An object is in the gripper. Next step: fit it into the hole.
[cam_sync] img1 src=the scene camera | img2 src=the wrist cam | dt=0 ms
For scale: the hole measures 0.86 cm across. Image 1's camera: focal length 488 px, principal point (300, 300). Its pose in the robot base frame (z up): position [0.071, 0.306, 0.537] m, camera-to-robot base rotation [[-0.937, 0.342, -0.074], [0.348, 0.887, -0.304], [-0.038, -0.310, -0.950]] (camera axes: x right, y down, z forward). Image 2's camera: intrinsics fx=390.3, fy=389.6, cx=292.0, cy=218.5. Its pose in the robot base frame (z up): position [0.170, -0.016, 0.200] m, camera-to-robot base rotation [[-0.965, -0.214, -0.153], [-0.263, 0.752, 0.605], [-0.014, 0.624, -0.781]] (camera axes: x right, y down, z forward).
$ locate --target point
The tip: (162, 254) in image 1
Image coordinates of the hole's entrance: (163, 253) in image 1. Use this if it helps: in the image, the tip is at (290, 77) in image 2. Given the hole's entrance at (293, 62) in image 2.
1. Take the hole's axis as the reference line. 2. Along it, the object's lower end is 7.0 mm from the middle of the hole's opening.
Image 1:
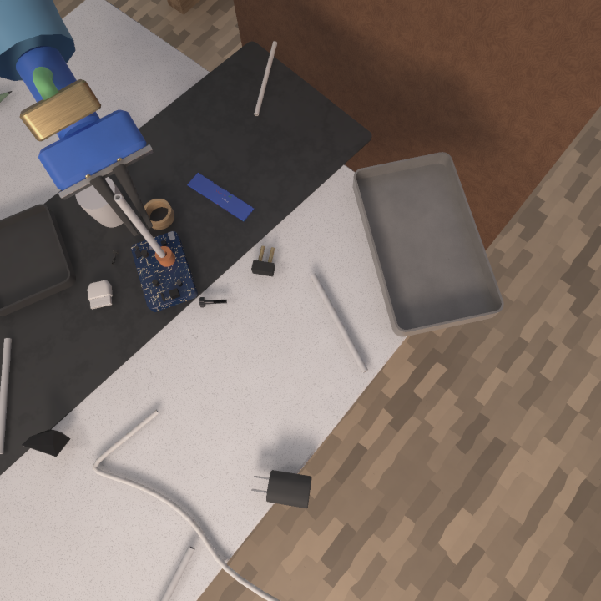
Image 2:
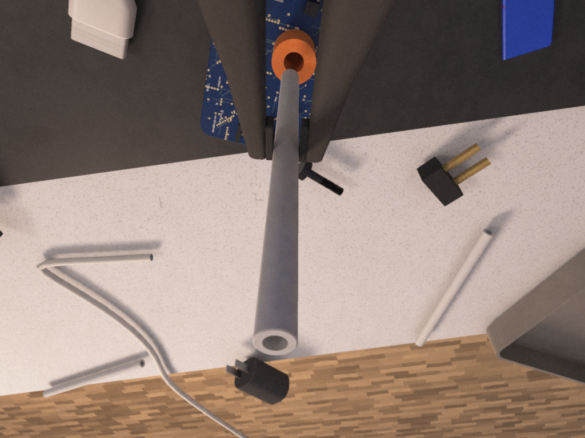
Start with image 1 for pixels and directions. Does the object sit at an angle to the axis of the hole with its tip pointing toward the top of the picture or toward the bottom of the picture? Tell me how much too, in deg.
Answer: 0 degrees
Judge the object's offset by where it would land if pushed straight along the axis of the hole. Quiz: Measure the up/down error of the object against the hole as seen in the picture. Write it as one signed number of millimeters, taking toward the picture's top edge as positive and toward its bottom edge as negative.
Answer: -4.2 mm
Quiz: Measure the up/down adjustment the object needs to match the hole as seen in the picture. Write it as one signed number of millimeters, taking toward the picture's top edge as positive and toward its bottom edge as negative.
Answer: +4.2 mm
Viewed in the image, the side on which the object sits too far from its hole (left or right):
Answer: Right
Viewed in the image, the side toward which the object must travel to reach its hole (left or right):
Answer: Left
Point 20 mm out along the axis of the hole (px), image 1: (157, 246)
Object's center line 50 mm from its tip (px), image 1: (147, 235)
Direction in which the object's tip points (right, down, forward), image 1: [0.04, 0.31, 0.95]
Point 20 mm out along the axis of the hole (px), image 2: (293, 78)
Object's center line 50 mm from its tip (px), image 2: (287, 131)
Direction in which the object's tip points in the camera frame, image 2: [0.01, -0.62, 0.78]
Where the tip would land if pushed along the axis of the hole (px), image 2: (290, 72)
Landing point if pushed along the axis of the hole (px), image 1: (163, 257)
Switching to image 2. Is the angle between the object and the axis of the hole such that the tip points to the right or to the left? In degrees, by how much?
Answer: 0 degrees
